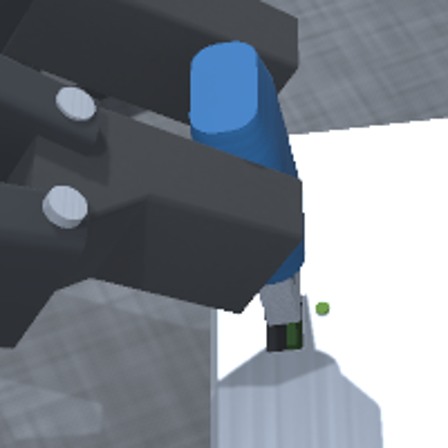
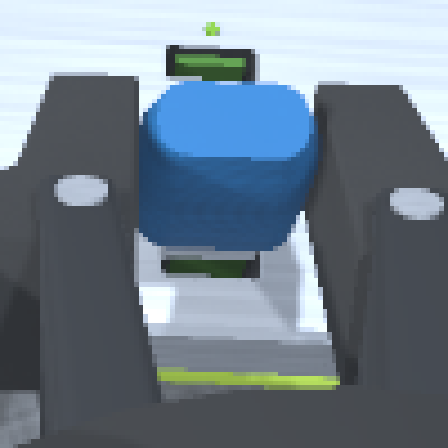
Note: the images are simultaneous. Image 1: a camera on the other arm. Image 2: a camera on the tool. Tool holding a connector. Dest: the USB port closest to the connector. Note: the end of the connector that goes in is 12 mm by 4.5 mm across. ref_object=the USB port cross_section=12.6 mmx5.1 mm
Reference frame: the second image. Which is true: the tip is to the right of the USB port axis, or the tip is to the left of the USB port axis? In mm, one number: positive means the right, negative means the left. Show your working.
Tip at (206, 242), USB port at (211, 258)
Gap along the axis ≈ 3.8 mm
Pushed straight in, it lands at (203, 252)
Its miss has a component of 9.1 px to the left
Scale that way ≈ 7.81 px/mm
Offset = 9.1 / 7.81 = 1.2 mm
Answer: -1.2

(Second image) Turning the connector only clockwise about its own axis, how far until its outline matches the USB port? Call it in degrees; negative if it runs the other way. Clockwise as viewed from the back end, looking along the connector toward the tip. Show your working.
Across its tip, its midline runs from (159, 240) to (254, 244)
Matched to the USB port, that would run from (159, 240) to (254, 244)
So it's rolled about 0°
Answer: 0

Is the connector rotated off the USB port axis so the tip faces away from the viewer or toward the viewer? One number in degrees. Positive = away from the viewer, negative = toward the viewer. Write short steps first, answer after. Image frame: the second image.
Tip at (206, 242)
30 mm back along its center line: (226, 152)
If it were straight, that would be at (239, 141)
The difference has a component of 14.3 px toward the viewer
At about 8.42 px/mm, that's 14.3 / 8.42 = 1.7 mm
Its back end leans asin(1.7 / 30) = 3° that way, so its tip points away from the viewer
Answer: 3
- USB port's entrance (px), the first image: (283, 313)
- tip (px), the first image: (284, 290)
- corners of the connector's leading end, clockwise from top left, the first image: (267, 258), (299, 254), (301, 322), (268, 327)
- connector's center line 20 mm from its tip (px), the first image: (254, 191)
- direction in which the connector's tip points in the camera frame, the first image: [0.17, 0.69, 0.71]
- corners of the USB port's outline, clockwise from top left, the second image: (162, 236), (259, 241), (260, 279), (162, 274)
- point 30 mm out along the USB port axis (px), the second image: (244, 162)
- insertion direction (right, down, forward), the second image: [-0.06, 0.47, 0.88]
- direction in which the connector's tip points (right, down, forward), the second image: [-0.02, 0.43, 0.90]
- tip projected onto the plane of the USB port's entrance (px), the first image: (288, 306)

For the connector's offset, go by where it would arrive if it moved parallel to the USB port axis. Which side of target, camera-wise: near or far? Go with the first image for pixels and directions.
Far.

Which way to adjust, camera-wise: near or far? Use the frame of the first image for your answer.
Near.
